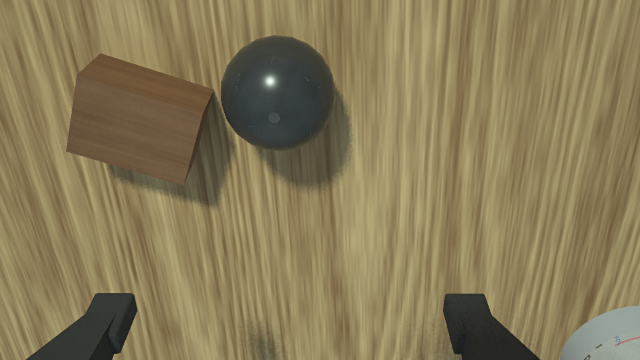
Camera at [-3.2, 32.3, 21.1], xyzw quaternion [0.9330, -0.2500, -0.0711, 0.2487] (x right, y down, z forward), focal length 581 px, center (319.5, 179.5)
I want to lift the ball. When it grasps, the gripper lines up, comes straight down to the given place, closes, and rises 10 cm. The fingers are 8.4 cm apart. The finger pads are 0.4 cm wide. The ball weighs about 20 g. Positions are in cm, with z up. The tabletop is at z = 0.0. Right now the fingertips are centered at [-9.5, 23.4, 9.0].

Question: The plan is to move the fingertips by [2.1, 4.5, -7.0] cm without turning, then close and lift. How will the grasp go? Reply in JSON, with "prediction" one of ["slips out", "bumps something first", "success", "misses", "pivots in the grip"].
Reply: {"prediction": "slips out"}

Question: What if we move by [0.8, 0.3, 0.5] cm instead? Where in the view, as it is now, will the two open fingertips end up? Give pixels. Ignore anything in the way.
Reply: [147, 296] and [471, 297]

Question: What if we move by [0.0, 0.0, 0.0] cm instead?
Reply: [135, 300] and [442, 301]

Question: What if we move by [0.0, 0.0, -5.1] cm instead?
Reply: [177, 202] and [417, 202]

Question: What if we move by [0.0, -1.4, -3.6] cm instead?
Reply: [193, 258] and [442, 258]

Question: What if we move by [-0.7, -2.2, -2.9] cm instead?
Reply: [185, 296] and [435, 296]

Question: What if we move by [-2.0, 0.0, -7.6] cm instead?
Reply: [152, 189] and [363, 189]
